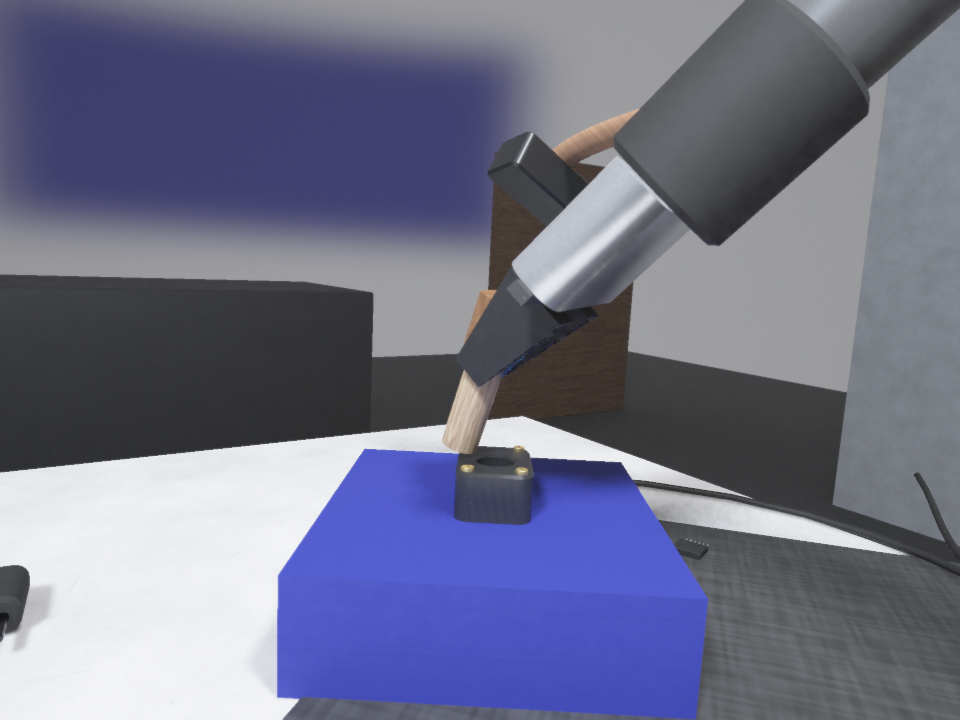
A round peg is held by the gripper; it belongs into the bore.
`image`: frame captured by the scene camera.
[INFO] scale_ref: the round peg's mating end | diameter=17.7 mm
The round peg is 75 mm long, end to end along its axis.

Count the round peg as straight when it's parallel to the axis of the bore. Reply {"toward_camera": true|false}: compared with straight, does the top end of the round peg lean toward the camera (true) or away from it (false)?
{"toward_camera": true}

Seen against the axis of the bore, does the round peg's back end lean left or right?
Right

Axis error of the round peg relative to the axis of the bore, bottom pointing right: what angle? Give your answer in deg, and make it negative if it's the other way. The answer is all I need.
-15

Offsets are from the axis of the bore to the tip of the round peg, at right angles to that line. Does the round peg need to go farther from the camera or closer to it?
Closer to the camera, by 7.7 mm.

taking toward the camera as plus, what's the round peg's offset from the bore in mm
-7.7 mm

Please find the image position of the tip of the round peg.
(459, 444)

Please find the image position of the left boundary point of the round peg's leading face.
(441, 439)

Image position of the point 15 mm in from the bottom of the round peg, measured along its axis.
(468, 416)

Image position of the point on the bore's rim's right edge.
(514, 461)

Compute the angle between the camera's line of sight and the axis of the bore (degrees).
73 degrees

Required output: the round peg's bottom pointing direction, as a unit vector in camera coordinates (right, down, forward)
[-0.30, 0.91, 0.29]

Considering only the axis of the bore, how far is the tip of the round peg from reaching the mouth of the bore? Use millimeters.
4.6 mm

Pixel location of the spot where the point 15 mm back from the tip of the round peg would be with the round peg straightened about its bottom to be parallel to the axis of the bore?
(460, 413)

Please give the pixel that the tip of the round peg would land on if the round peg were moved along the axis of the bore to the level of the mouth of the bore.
(459, 453)
